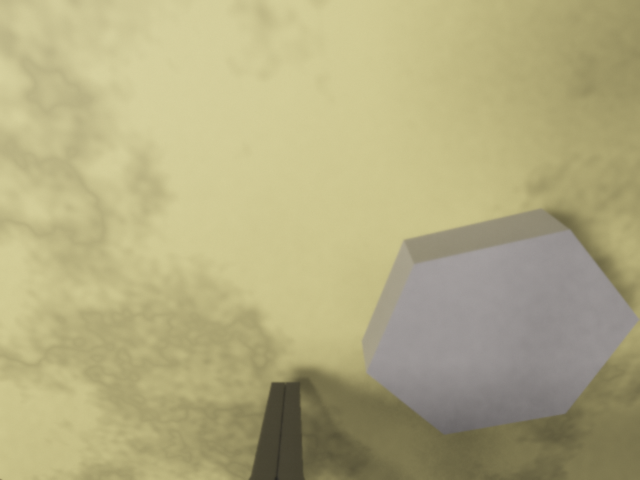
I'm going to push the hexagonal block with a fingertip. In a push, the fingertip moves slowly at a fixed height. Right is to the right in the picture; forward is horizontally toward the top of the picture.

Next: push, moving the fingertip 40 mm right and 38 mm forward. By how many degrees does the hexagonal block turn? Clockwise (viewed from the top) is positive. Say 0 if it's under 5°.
23
